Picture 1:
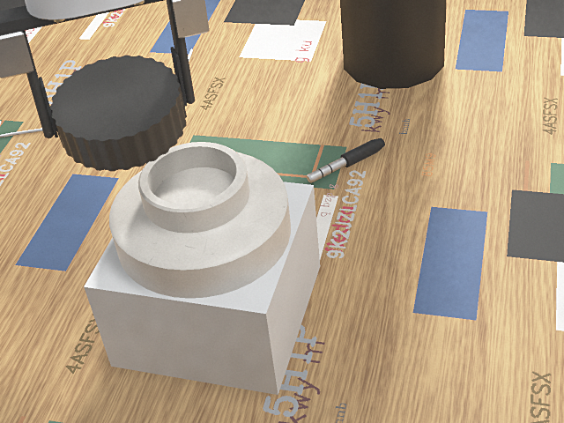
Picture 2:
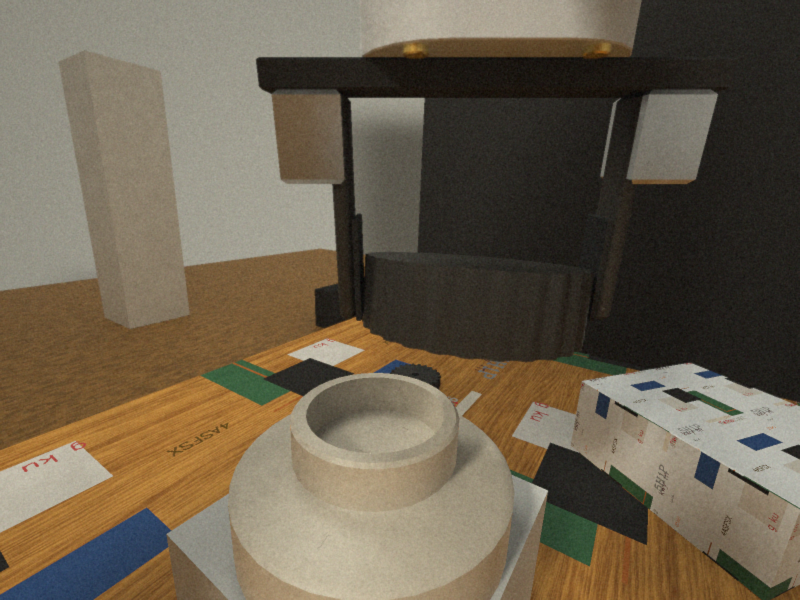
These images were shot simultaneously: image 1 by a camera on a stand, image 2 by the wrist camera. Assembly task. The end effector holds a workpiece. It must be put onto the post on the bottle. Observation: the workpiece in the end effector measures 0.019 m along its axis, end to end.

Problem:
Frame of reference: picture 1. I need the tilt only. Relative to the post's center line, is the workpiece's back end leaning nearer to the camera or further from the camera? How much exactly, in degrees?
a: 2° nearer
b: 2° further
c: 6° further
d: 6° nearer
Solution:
d
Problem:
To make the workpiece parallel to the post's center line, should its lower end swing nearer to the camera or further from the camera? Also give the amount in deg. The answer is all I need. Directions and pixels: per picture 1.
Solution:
Nearer, 6°
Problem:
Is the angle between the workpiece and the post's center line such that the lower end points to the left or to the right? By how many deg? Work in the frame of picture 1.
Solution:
Right, 1°
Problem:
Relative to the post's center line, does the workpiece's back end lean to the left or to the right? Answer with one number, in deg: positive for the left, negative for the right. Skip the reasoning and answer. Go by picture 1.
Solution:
1
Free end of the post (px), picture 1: [192, 174]
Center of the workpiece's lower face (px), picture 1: [124, 126]
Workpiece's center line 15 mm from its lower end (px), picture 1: [117, 102]
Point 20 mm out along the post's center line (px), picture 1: [185, 142]
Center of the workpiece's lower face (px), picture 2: [467, 326]
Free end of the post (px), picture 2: [376, 408]
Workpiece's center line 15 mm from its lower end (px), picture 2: [472, 274]
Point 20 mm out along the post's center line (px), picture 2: [377, 352]
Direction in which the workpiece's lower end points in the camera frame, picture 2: [-0.07, 0.98, 0.17]
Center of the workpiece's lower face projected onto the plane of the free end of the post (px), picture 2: [459, 426]
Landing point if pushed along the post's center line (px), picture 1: [137, 178]
